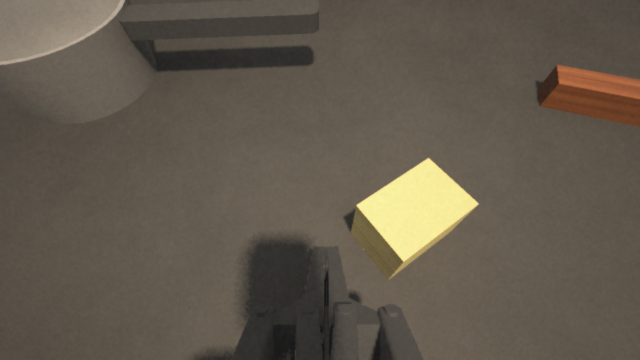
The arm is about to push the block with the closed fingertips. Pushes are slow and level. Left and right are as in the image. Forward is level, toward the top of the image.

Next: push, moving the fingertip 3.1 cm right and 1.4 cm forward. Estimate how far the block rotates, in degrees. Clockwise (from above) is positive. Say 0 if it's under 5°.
0
